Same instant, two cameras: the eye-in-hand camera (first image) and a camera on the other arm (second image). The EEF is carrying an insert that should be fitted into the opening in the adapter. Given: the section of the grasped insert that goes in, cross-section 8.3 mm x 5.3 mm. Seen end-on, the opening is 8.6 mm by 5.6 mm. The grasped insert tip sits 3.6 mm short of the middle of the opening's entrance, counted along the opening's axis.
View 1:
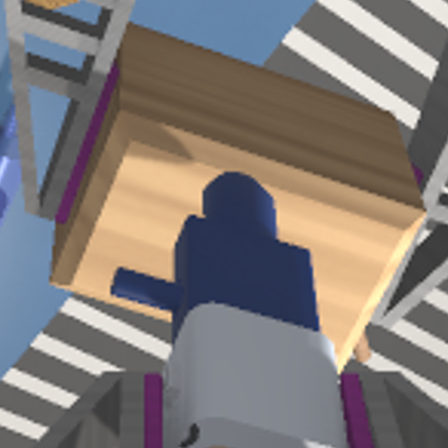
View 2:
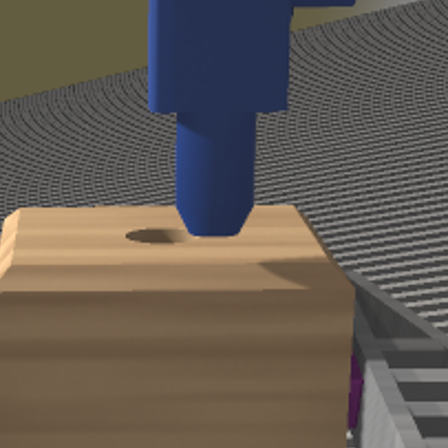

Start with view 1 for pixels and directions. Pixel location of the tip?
(238, 185)
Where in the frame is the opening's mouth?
(240, 251)
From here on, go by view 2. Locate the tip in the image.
(213, 233)
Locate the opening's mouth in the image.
(162, 235)
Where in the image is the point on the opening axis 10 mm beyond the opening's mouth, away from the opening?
(163, 152)
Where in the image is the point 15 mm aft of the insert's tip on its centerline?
(216, 92)
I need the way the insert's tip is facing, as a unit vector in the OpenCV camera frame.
[0.01, 0.98, 0.20]
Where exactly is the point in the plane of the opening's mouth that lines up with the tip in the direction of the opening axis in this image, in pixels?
(213, 265)
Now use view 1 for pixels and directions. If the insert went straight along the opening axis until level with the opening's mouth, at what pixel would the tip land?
(236, 169)
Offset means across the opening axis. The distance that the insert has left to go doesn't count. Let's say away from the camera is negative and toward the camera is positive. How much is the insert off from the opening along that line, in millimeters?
+11.0 mm
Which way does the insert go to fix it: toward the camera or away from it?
Away from the camera, 11.0 mm.
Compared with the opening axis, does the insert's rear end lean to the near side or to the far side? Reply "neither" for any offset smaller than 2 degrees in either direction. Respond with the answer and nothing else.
Far side
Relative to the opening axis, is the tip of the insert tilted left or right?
Right
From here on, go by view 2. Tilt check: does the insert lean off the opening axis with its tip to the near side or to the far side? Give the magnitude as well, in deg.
3 degrees to the near side
